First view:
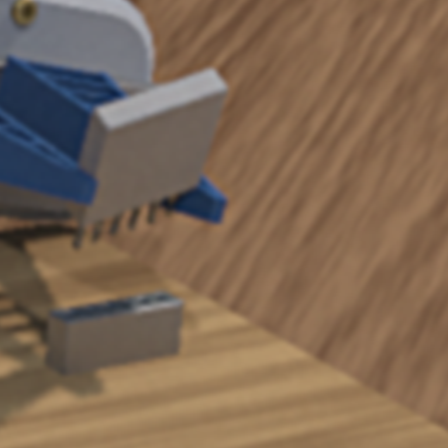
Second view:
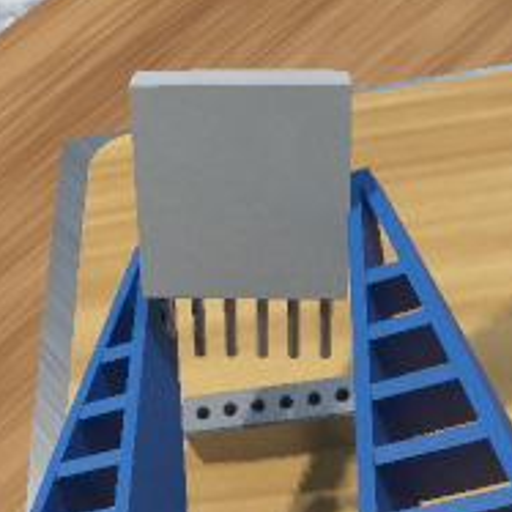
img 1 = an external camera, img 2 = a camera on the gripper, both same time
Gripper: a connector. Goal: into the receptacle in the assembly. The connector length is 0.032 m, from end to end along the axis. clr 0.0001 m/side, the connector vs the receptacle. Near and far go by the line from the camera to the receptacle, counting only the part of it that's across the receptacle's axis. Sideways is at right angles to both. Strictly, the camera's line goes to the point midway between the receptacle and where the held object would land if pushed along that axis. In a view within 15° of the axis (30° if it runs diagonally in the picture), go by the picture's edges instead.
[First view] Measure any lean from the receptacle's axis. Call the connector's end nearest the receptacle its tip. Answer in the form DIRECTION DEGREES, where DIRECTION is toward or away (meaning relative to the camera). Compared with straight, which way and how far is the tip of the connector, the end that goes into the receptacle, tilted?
away 30
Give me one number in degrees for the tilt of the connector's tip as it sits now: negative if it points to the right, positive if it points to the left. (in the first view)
+8°
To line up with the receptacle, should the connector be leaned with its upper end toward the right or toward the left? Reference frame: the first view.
Its upper end should be leaned toward the left.
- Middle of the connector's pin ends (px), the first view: [122, 230]
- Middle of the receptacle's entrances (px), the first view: [116, 305]
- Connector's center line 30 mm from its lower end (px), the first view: [158, 107]
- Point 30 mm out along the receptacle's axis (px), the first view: [131, 127]
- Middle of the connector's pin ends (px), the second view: [247, 354]
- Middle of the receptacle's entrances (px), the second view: [271, 403]
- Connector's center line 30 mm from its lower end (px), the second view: [241, 98]
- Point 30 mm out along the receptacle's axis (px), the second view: [205, 269]
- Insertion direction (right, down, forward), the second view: [0.20, 0.56, 0.80]
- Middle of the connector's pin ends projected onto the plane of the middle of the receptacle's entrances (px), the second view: [271, 404]
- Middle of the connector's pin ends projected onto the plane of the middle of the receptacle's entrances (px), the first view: [116, 305]
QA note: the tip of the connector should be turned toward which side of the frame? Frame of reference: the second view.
Right
